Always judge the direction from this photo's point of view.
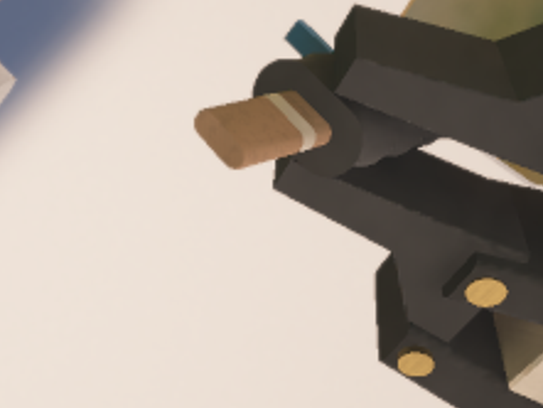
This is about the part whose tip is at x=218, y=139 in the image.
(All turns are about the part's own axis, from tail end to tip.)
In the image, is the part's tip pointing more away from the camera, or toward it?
toward

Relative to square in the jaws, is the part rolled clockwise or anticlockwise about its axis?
clockwise
